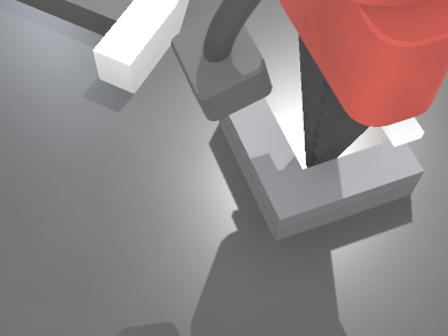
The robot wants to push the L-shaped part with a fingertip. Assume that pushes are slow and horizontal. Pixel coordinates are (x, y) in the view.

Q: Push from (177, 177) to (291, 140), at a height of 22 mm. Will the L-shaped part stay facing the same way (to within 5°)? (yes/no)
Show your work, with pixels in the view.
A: In the view, it goes mostly right.
The center of mass is at (303, 169). Projected to the push's height, it's at (305, 164).
The push's line passes above the center of mass.
Pushing right, above the center of mass, turns it clockwise.
Answer: no
